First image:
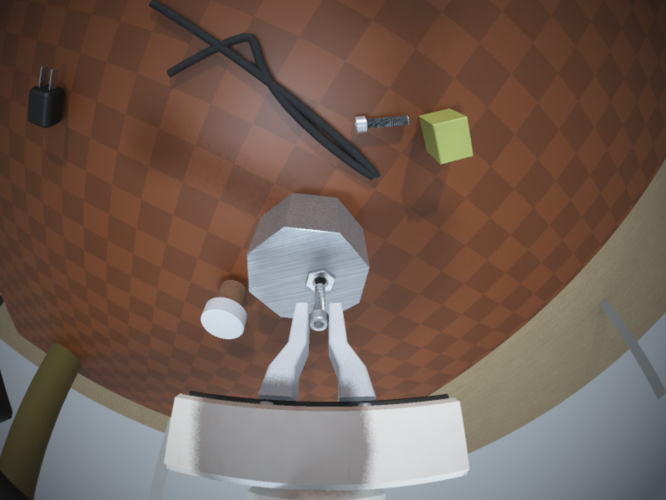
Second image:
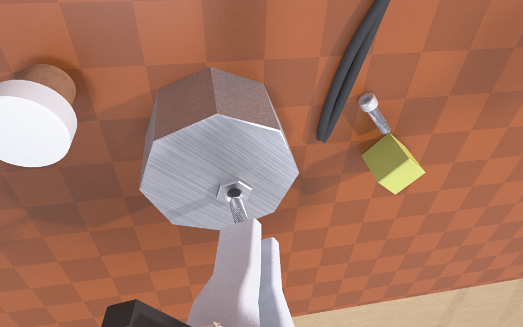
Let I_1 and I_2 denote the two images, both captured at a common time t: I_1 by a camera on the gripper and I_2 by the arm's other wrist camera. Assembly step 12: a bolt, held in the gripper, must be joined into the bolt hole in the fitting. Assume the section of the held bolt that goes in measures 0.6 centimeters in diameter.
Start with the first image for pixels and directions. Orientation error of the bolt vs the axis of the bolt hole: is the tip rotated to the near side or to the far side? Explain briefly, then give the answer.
If it were straight, the bolt would be seen about 43° from end-on
It's seen about 37° from end-on
Its back end leans 43 - 37 = 6° to the near side, so its tip points to the far side
=> Far side
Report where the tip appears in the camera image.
[320, 287]
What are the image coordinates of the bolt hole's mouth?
[320, 282]
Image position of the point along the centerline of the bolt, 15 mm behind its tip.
[319, 305]
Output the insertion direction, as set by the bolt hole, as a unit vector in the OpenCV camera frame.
[0.00, -0.58, 0.82]
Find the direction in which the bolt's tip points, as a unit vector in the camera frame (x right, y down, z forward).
[0.00, -0.48, 0.87]
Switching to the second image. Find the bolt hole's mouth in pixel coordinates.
[234, 195]
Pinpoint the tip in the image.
[235, 201]
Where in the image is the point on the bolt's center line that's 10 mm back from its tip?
[240, 217]
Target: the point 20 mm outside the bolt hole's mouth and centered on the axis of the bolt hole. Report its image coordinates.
[239, 229]
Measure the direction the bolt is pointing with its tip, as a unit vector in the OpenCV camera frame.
[-0.27, -0.60, 0.76]
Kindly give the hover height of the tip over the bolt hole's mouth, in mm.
3.9 mm
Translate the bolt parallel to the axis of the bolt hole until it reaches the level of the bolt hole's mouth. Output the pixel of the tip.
[234, 195]
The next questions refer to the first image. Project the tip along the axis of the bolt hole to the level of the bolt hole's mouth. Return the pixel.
[320, 282]
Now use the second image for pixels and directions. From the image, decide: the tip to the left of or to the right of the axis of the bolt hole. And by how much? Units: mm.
0.0 mm
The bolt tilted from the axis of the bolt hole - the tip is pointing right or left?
Left
